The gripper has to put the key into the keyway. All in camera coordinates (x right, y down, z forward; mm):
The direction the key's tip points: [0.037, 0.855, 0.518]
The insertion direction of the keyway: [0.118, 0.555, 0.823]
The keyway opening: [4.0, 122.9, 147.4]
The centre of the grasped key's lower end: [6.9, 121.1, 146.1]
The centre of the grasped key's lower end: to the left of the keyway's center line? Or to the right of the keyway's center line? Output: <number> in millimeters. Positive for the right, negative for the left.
3

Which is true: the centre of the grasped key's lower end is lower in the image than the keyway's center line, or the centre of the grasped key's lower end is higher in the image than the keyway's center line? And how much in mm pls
higher, 1 mm

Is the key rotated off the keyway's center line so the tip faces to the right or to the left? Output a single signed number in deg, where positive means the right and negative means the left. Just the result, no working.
-4

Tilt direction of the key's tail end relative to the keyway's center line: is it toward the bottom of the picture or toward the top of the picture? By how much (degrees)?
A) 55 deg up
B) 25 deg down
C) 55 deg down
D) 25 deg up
D
